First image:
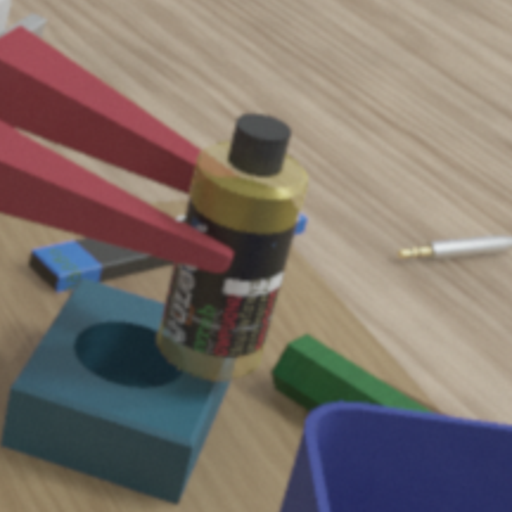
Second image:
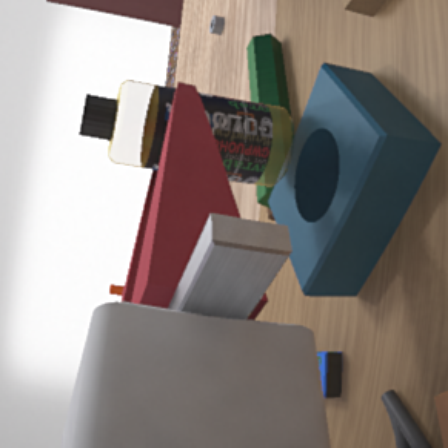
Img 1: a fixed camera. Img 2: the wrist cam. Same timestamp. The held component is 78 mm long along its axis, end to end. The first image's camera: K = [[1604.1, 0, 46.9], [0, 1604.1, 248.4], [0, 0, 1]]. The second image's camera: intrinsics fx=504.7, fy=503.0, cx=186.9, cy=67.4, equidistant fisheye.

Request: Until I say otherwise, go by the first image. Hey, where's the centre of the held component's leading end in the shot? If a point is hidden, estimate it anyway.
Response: (207, 352)
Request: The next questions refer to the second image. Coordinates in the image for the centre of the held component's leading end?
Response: (279, 147)
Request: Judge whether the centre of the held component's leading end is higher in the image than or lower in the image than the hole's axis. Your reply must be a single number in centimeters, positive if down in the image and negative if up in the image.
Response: -0.86
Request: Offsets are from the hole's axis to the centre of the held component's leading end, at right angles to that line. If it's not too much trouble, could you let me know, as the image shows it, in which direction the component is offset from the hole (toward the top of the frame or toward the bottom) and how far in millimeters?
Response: Toward the top of the frame, 8.6 mm
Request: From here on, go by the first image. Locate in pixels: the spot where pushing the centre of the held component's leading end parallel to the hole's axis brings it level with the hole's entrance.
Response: (203, 370)
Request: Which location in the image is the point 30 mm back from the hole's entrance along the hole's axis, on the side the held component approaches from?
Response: (147, 271)
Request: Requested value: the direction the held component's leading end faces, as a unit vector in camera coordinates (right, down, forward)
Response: [-0.15, 0.84, 0.52]
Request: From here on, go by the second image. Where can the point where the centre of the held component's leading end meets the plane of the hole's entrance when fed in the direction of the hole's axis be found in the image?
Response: (294, 149)
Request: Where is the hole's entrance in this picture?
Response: (315, 175)
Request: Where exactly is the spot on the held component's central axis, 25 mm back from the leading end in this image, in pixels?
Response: (219, 138)
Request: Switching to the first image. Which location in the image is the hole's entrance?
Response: (129, 353)
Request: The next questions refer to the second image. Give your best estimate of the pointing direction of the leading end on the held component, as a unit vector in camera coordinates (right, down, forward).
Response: [0.96, 0.19, 0.19]
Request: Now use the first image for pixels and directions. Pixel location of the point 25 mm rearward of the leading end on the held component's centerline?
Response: (224, 284)
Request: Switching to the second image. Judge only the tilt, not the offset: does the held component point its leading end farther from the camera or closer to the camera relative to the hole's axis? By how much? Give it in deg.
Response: 0.0°
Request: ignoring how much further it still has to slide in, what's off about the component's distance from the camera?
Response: it's too far
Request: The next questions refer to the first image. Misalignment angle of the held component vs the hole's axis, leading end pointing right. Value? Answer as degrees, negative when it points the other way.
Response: 0.0
